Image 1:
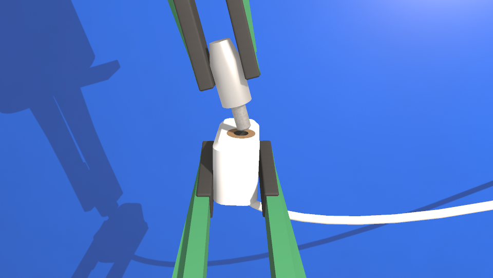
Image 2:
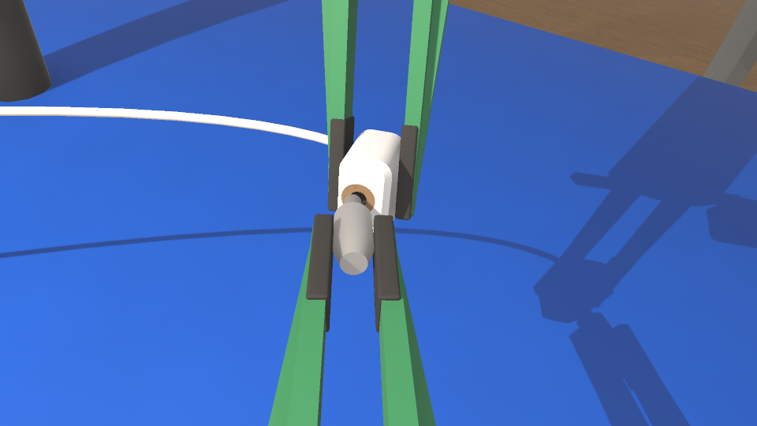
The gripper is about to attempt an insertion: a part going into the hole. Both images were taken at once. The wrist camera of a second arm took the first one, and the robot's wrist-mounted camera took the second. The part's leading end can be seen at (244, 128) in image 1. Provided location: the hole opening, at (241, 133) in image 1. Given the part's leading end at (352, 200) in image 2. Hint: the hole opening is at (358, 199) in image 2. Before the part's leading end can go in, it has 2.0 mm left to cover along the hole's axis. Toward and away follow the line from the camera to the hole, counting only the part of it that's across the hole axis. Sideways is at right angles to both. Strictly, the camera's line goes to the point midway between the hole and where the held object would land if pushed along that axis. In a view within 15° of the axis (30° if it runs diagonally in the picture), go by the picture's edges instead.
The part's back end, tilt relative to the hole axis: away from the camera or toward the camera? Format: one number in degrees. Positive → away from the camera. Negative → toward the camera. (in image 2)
-8.7

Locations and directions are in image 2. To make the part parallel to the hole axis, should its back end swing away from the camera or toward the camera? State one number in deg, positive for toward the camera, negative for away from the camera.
-8.7

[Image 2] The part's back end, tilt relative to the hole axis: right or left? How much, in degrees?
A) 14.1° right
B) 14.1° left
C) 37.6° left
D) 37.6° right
A

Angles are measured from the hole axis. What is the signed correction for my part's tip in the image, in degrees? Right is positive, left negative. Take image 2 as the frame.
14.1°

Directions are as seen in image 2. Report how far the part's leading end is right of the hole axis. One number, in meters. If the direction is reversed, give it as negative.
-0.0014

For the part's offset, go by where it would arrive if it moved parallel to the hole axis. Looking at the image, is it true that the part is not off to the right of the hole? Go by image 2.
Yes
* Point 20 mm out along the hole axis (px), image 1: (242, 81)
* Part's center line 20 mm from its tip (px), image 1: (230, 79)
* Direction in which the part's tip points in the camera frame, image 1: [0.25, 0.88, 0.39]
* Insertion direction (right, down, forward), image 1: [-0.03, 0.93, 0.37]
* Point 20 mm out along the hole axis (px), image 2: (339, 233)
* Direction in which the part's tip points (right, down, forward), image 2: [-0.05, -0.50, 0.86]
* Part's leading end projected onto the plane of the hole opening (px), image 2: (354, 197)
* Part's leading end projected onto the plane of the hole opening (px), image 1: (244, 133)

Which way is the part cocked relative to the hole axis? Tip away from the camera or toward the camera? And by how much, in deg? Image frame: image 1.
2.3° away

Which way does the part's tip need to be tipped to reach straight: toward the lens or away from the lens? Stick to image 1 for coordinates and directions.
Toward the lens, by 2.3°.
